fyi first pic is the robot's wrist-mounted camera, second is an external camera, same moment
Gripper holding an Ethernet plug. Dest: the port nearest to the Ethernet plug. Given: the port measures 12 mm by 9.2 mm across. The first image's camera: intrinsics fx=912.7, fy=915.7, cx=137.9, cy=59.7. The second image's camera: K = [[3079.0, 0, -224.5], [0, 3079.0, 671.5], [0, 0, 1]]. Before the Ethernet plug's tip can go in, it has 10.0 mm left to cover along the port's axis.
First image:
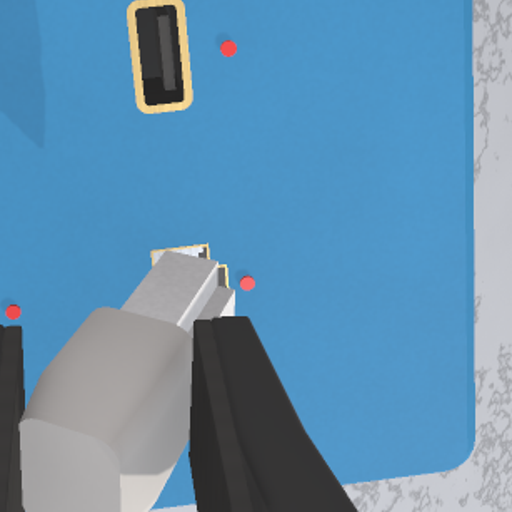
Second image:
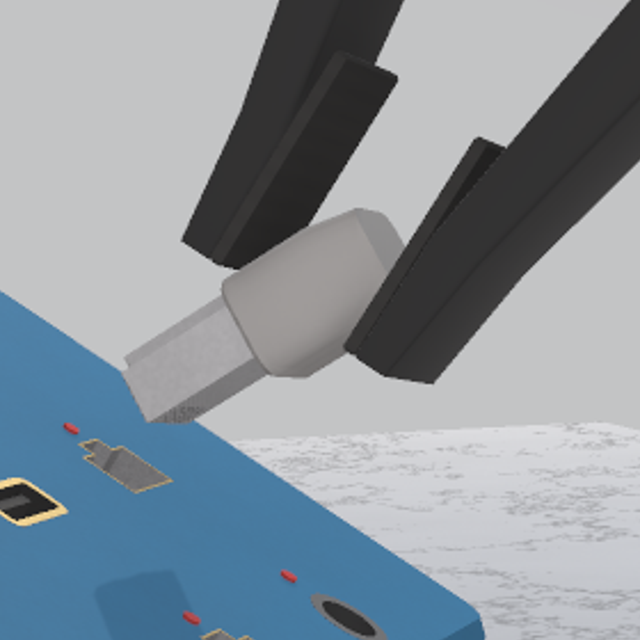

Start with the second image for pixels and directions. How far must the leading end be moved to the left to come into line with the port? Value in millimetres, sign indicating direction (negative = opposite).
-1.6
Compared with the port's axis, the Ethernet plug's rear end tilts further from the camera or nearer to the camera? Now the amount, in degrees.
Nearer, 7°
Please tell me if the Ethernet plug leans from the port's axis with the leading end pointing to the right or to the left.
Left
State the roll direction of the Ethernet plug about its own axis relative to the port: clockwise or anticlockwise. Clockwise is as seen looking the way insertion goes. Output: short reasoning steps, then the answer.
Across its leading end, its midline runs from (135, 366) to (170, 432)
Matched to the port, that would run from (134, 366) to (172, 432)
So it's rolled about 6° clockwise
Final answer: Clockwise
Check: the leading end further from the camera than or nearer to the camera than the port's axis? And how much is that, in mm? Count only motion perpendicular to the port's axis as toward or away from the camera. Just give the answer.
Nearer, 4.5 mm
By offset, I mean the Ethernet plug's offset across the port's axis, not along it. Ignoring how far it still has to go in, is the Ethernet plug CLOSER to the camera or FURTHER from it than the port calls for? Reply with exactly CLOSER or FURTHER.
CLOSER
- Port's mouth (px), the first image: (183, 290)
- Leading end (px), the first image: (192, 296)
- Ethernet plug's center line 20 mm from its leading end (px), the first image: (123, 399)
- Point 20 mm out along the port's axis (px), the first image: (202, 380)
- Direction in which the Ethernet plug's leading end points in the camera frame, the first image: [0.40, -0.30, 0.87]
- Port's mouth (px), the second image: (128, 469)
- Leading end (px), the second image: (153, 399)
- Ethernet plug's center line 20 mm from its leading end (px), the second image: (298, 308)
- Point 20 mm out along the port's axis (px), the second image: (213, 323)
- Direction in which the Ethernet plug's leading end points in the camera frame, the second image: [-0.75, 0.46, 0.47]
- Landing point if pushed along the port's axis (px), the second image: (111, 472)
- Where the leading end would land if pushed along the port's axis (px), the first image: (183, 257)
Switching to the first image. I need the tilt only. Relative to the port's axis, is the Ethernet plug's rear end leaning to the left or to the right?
Left
